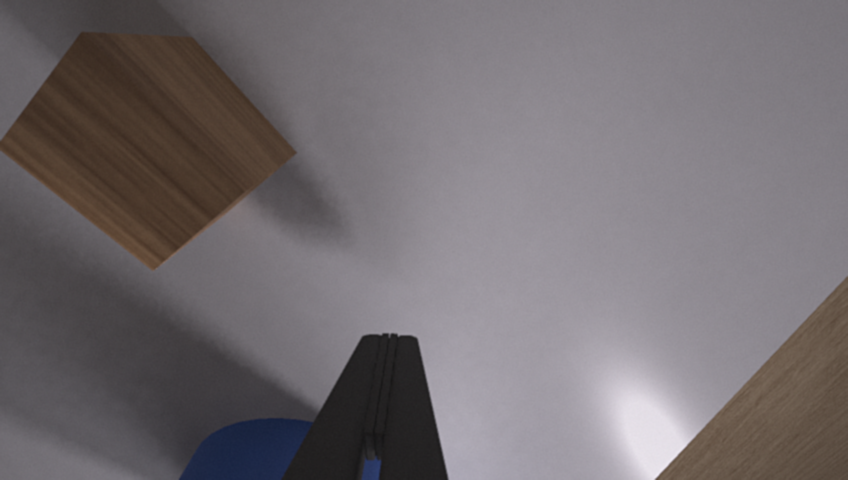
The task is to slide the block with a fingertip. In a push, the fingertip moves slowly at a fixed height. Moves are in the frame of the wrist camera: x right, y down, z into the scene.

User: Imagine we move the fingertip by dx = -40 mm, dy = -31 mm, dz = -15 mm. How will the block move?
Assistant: It slides, and turns clockwise by about 25° (seen from above).
